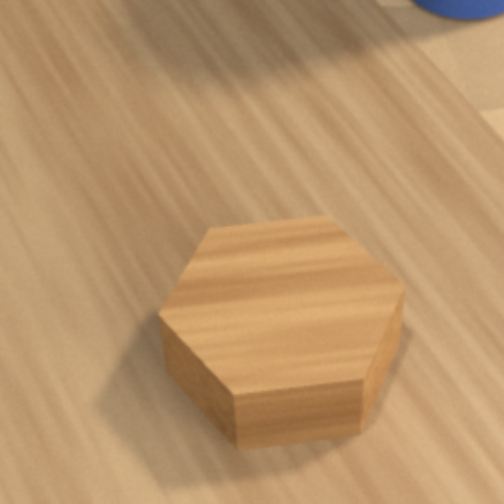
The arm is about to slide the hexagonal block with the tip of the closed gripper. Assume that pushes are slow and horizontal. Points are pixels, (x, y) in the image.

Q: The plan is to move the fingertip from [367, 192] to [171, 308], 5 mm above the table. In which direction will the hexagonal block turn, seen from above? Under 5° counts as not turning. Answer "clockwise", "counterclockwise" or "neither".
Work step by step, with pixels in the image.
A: In the image, it goes mostly left.
The center of mass is at [283, 330]. Projected to the push's height, it's at [283, 345].
The push's line passes above the center of mass.
Pushing left, above the center of mass, turns it counterclockwise.
Answer: counterclockwise
